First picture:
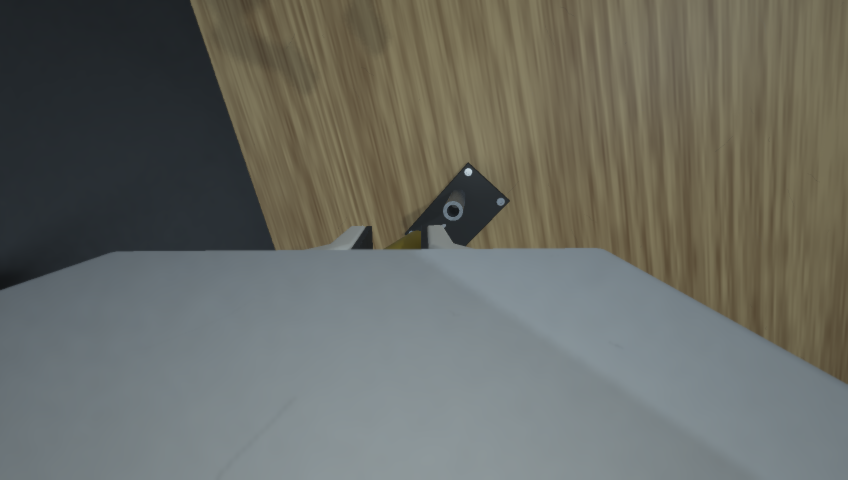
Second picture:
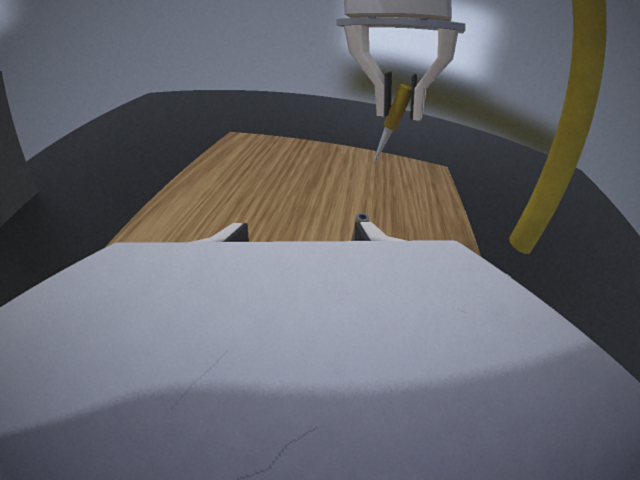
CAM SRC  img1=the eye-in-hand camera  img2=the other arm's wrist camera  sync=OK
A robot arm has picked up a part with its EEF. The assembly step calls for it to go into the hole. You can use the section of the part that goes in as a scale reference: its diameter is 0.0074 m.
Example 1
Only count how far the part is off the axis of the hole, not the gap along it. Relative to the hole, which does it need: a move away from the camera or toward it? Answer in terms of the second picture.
away
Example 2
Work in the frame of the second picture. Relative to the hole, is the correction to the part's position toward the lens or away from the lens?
Away from the lens
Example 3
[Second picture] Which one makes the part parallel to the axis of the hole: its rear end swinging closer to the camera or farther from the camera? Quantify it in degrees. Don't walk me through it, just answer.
2° farther
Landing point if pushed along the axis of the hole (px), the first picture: x=452, y=205
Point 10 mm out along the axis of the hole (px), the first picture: x=452, y=213
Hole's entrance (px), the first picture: x=453, y=210
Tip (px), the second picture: x=373, y=163
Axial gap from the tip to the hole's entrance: 61 mm
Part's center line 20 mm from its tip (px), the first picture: x=431, y=234
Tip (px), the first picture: x=444, y=225
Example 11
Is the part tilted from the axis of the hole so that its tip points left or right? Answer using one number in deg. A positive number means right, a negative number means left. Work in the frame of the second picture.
-11
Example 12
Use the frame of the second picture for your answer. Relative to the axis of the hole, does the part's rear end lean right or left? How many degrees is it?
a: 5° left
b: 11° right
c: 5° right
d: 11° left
b
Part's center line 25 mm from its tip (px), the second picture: x=384, y=138
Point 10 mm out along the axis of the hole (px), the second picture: x=364, y=208
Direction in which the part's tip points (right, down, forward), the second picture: [-0.26, 0.66, 0.70]
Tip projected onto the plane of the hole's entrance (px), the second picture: x=361, y=218
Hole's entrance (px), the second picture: x=362, y=216
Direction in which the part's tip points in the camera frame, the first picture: [0.35, -0.26, 0.90]
